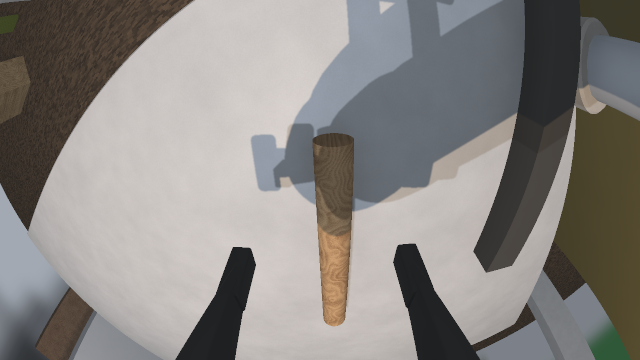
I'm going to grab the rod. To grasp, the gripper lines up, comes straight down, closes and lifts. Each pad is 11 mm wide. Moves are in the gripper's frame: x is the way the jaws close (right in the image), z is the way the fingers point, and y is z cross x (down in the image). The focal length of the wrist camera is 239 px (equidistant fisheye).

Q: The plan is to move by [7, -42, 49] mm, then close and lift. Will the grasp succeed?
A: Yes

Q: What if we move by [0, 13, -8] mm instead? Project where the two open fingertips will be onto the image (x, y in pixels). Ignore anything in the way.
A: [256, 284] and [393, 282]

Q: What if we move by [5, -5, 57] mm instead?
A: [278, 188] and [381, 186]

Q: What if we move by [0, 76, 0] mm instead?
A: [277, 325] and [374, 323]

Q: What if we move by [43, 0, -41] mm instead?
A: [346, 334] and [499, 305]

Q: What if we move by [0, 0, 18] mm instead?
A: [260, 233] and [387, 230]

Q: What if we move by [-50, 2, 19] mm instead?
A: [187, 231] and [297, 234]

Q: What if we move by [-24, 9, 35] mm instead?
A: [232, 224] and [341, 224]
